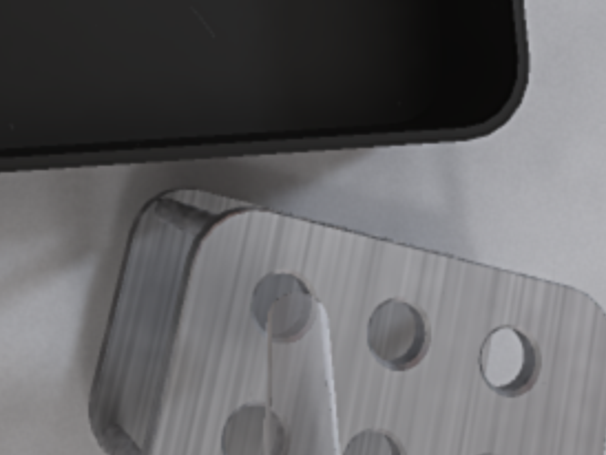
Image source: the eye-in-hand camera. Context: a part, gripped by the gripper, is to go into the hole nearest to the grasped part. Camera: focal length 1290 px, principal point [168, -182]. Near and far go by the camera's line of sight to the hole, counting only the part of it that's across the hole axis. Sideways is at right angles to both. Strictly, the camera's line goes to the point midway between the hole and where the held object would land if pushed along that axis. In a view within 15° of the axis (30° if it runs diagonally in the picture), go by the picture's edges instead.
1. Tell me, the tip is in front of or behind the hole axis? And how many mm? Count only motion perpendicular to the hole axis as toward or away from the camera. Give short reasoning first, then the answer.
Tip at [297, 319], hole at [284, 306]
Gap along the axis ≈ 12.2 mm
Pushed straight in, it lands at [273, 307]
Its miss has a component of 9.1 px toward the viewer
Scale that way ≈ 5.61 px/mm
Offset = 9.1 / 5.61 = 1.6 mm
Final answer: In front, 1.6 mm
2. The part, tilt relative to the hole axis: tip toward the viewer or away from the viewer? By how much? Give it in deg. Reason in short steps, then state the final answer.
Tip at [297, 319]
30 mm back along its center line: [300, 411]
If it were straight, that would be at [369, 355]
The difference has a component of 36.3 px toward the viewer
At about 6.82 px/mm, that's 36.3 / 6.82 = 5.3 mm
Its back end leans asin(5.3 / 30) = 10° that way, so its tip points away from the viewer
Final answer: Away, 10°
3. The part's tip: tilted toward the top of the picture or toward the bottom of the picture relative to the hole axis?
Up
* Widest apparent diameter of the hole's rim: 65 px
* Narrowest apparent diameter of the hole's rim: 58 px
